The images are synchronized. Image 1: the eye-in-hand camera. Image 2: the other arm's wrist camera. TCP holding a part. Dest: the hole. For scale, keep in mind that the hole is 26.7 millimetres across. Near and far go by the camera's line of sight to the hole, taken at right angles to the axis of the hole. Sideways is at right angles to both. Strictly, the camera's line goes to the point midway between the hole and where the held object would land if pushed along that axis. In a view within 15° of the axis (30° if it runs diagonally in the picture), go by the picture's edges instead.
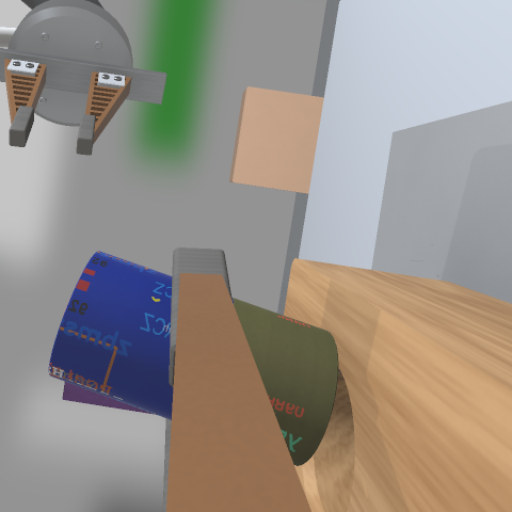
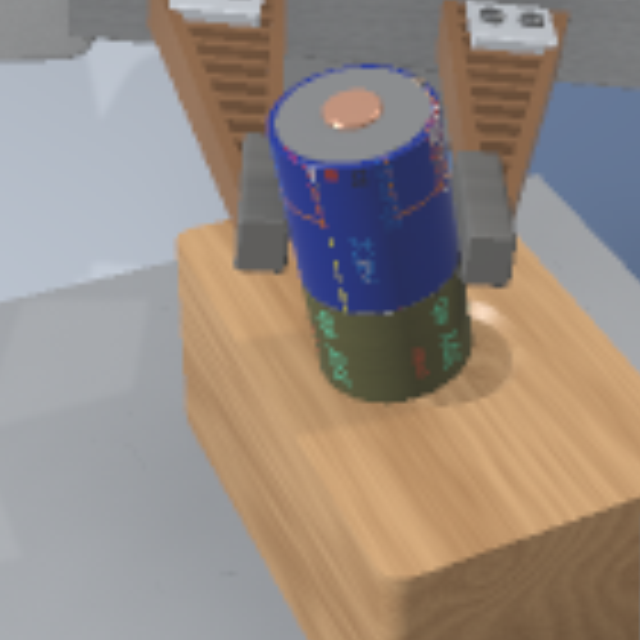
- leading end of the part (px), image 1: [310, 395]
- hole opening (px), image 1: [324, 441]
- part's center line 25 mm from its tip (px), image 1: [191, 352]
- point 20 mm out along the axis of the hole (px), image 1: [223, 425]
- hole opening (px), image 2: [435, 347]
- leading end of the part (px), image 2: [396, 348]
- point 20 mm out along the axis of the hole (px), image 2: [440, 254]
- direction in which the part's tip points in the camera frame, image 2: [0.04, 0.77, 0.64]
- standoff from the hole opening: 3.5 mm
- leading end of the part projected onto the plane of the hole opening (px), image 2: [396, 364]
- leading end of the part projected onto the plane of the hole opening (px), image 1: [328, 397]
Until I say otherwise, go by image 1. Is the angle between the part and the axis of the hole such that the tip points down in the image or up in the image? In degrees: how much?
down, 10 deg
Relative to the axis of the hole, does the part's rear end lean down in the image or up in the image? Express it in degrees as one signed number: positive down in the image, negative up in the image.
-10
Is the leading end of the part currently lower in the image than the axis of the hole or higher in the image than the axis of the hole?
higher
